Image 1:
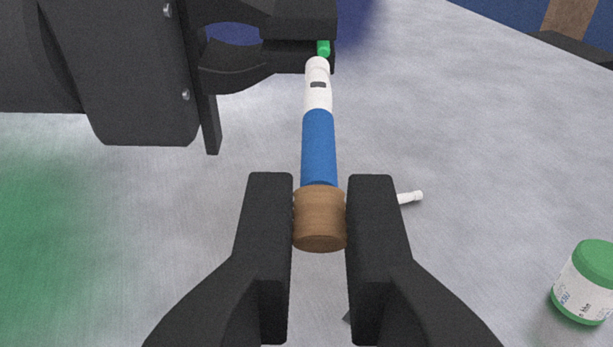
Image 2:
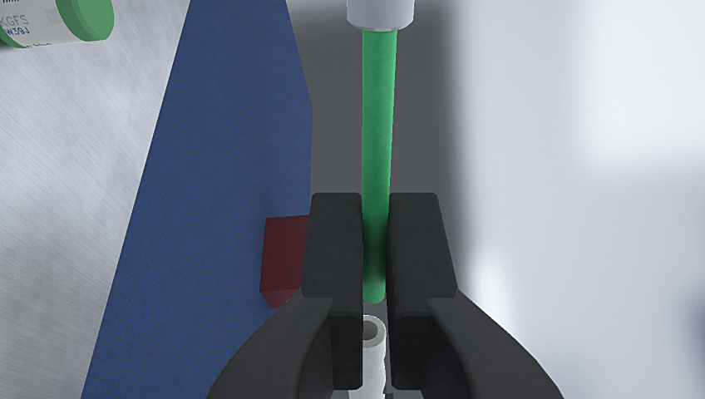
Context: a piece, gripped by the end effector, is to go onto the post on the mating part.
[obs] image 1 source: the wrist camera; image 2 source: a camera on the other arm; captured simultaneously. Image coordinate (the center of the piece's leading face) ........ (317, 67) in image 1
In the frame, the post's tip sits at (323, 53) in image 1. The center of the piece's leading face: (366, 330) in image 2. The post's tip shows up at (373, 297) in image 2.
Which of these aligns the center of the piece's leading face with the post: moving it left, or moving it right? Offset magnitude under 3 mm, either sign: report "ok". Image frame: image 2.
ok
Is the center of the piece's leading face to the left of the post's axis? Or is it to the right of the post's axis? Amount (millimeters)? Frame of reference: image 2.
left, 1.4 mm
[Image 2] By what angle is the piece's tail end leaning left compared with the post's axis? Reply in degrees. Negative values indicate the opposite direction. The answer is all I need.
-1
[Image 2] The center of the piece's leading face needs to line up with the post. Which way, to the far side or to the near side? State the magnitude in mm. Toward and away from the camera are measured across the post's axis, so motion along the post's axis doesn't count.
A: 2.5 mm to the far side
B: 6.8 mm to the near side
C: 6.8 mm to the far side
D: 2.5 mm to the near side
A
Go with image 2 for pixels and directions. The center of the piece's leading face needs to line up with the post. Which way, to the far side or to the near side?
far side
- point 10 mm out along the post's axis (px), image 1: (324, 65)
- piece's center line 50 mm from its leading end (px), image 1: (318, 150)
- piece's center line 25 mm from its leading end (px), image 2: (366, 391)
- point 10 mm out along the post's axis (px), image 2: (372, 325)
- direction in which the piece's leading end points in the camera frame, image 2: [-0.02, -0.81, -0.59]
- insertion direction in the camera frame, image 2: [0.00, -0.80, -0.59]
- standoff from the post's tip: 8.4 mm
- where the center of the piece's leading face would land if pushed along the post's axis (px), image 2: (366, 305)
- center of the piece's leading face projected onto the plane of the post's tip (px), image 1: (317, 56)
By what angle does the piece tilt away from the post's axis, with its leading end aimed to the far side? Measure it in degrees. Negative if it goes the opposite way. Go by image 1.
1
